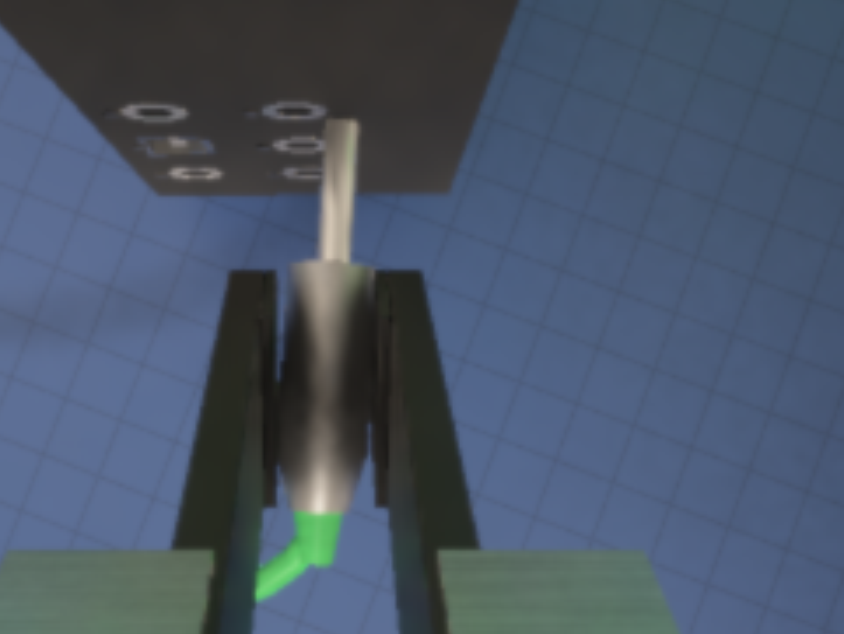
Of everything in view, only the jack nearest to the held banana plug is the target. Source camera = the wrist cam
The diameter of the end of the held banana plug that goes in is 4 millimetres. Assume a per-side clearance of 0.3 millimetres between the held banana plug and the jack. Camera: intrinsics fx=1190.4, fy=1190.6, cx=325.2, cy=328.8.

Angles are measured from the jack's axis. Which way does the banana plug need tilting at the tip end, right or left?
Left

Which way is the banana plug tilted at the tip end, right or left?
Right

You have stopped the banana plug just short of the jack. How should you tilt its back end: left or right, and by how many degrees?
Right, 3°

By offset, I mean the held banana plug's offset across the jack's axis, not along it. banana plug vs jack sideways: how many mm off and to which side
5.7 mm, right

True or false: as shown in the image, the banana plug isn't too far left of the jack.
True

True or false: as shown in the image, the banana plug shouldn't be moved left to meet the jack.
False
